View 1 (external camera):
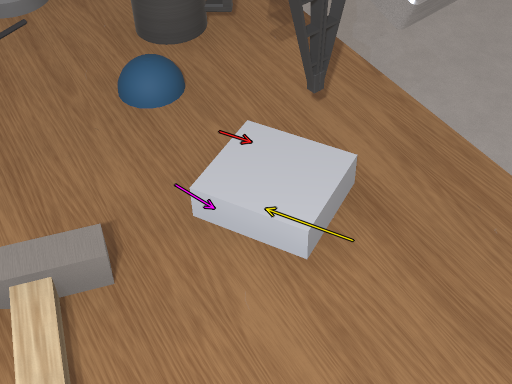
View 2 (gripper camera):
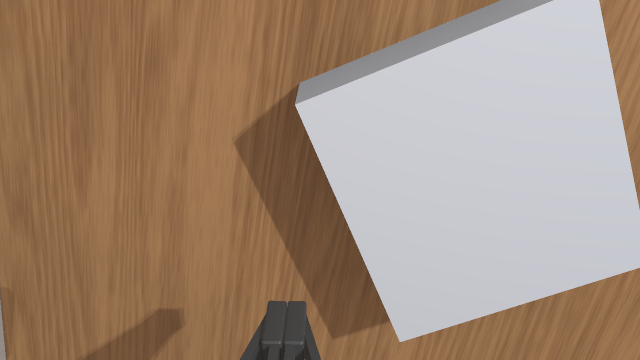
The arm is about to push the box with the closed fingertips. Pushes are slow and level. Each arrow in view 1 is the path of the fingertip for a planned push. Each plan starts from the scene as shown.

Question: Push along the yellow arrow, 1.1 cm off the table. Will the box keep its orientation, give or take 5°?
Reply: No

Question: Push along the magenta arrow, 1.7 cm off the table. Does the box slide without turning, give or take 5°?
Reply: No

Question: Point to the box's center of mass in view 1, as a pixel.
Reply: (275, 185)
